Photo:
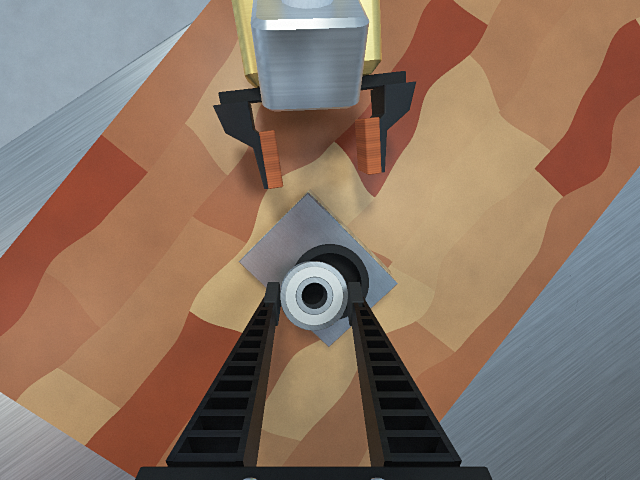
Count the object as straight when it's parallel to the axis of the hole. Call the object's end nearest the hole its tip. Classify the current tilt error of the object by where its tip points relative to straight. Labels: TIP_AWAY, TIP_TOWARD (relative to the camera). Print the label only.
TIP_AWAY

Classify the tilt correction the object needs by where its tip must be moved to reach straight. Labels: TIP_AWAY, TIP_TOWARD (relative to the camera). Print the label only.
TIP_TOWARD

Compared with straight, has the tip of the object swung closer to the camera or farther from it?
farther

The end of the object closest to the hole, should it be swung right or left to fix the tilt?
It should be swung right.

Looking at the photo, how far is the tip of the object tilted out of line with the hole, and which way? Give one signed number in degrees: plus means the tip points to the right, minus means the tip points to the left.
-6.5°

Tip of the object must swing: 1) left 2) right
2

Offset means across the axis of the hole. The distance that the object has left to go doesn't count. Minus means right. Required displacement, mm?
-11.2 mm

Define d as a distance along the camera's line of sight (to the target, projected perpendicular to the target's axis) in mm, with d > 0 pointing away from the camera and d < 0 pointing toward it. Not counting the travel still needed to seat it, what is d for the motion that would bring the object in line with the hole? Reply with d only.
-2.8

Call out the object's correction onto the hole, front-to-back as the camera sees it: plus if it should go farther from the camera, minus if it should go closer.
-2.8 mm

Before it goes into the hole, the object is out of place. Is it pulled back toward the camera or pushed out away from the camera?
Pushed out
